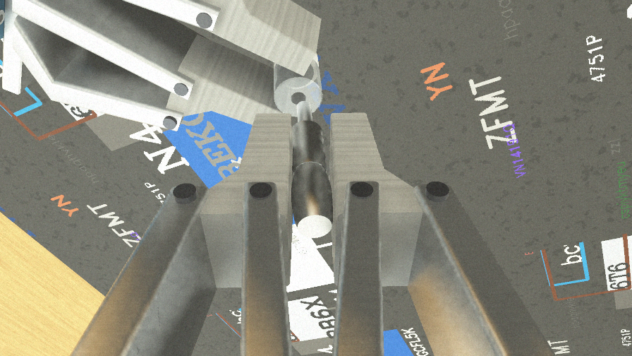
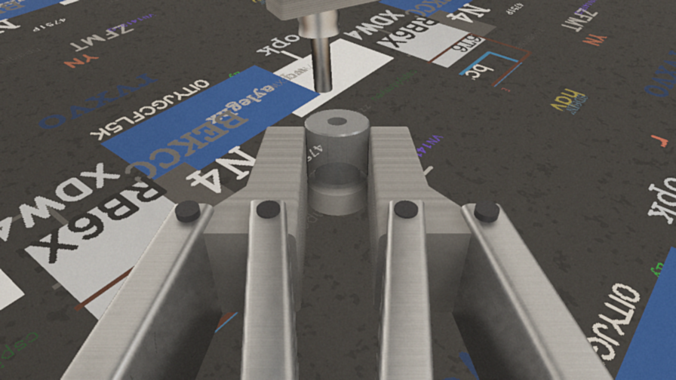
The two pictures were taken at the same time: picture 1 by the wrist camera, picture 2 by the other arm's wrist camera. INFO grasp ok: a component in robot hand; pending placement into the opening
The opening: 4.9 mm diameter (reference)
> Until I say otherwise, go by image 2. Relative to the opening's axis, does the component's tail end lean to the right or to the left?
Left
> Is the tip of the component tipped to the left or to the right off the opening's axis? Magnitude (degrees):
Right, 3 degrees
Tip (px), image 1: (303, 106)
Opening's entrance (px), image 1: (298, 98)
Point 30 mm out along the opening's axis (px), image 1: (303, 164)
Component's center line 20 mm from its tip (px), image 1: (307, 148)
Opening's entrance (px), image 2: (337, 121)
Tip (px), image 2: (323, 89)
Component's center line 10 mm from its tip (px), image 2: (320, 47)
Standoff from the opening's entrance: 7.9 mm
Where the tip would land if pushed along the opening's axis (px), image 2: (324, 121)
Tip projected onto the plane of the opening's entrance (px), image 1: (302, 91)
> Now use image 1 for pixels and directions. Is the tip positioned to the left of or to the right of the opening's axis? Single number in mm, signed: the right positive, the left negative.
1.4
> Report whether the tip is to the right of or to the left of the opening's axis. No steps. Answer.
Right
